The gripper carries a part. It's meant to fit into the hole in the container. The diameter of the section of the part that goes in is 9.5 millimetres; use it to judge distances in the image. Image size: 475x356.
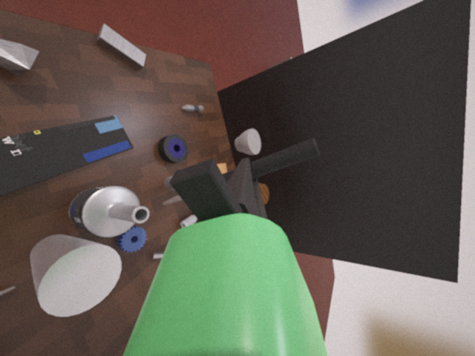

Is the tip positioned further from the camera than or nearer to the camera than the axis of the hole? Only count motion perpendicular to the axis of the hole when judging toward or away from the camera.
further
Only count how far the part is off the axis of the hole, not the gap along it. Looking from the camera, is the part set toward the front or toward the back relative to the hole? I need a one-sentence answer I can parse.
It is set toward the back.
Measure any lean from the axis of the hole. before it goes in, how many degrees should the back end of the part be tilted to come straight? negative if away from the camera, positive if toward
+6°
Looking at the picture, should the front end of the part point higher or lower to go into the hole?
higher
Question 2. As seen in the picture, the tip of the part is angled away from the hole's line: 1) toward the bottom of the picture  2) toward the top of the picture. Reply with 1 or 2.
1
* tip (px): (163, 203)
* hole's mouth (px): (141, 214)
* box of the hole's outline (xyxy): [135, 208, 147, 220]
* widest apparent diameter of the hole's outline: 13 px
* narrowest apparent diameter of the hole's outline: 11 px
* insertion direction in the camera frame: [-0.81, 0.06, 0.58]
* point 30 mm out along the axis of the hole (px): (161, 217)
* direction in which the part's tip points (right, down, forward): [-0.86, 0.32, 0.39]
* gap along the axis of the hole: 15.5 mm
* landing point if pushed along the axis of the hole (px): (153, 203)
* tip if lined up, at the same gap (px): (151, 216)
